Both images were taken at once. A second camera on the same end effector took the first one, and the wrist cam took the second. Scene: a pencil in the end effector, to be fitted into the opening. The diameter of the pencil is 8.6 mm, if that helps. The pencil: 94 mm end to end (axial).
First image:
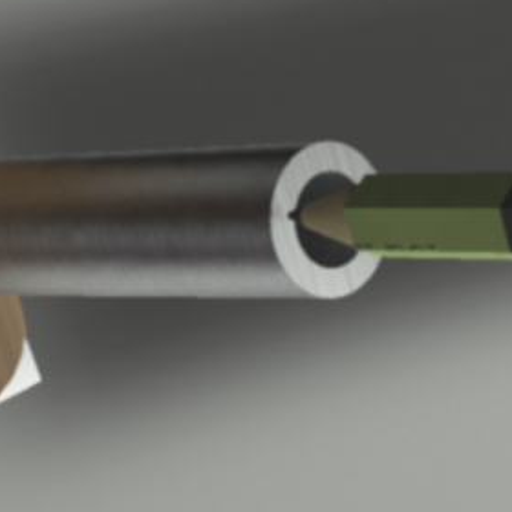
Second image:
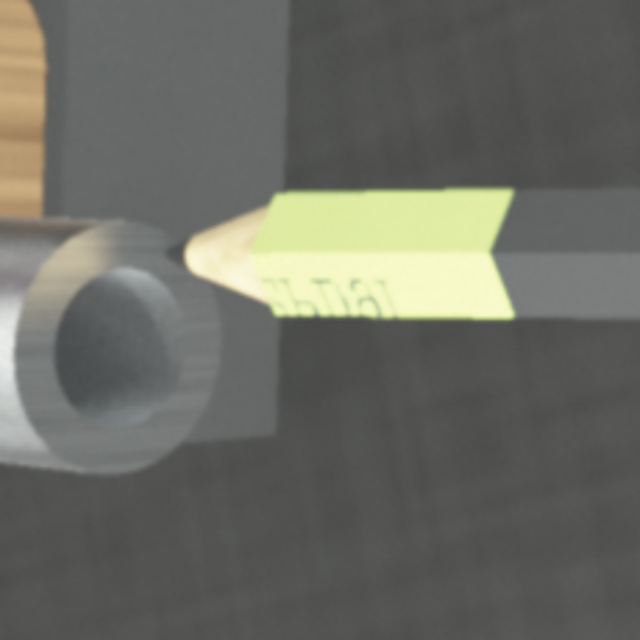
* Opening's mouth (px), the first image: [332, 219]
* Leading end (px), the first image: [290, 215]
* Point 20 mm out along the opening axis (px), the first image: [484, 216]
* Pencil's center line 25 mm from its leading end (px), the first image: [481, 216]
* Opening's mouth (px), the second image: [121, 348]
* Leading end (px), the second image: [170, 254]
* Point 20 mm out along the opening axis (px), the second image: [352, 367]
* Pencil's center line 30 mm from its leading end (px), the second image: [526, 253]
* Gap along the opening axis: 1.0 mm
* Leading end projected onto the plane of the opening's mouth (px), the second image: [159, 253]
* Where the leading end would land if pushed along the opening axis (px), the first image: [282, 215]
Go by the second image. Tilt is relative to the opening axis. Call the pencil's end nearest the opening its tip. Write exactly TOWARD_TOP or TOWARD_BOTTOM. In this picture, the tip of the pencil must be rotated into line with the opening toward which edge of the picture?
TOWARD_TOP
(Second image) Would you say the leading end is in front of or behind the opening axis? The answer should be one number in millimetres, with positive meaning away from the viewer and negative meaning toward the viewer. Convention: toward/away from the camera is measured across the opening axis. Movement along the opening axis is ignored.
2.3
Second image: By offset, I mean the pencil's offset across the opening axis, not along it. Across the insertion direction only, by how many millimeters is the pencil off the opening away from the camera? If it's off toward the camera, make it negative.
+2.3 mm
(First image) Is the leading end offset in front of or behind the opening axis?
In front
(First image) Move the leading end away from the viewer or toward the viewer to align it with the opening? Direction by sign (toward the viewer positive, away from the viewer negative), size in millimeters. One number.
-6.7
